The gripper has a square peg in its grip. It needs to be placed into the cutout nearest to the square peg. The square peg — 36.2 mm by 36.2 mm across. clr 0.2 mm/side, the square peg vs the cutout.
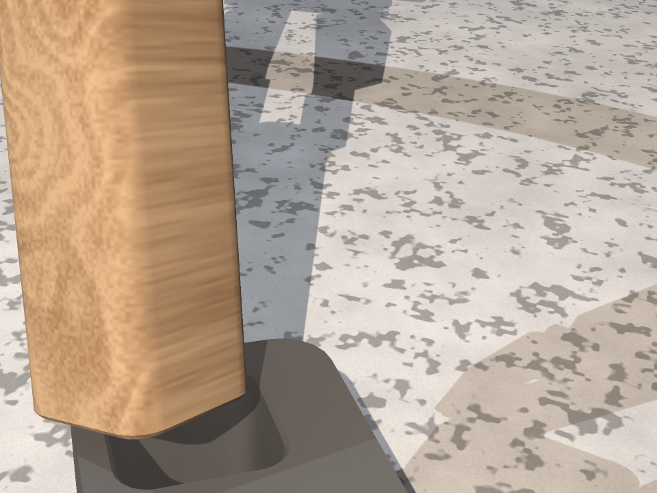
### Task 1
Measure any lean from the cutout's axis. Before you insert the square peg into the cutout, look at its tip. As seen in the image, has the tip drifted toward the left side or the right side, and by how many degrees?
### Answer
The right side, 2 degrees

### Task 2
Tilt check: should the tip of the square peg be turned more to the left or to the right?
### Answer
left

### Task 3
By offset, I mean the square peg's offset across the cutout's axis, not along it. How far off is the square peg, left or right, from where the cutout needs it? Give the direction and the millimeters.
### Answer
10.5 mm left

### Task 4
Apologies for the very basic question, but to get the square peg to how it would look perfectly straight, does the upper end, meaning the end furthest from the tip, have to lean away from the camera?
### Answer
No

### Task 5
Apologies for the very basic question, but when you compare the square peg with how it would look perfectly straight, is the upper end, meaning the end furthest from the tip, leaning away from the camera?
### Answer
Yes

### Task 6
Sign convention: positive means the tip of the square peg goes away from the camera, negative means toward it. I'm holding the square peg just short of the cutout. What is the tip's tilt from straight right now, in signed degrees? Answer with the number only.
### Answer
-19

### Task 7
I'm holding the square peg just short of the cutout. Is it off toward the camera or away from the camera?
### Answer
It's off toward the camera.

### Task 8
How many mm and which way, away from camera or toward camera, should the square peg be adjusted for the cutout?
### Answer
2.1 mm away from the camera.

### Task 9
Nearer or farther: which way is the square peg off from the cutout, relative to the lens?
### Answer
Nearer
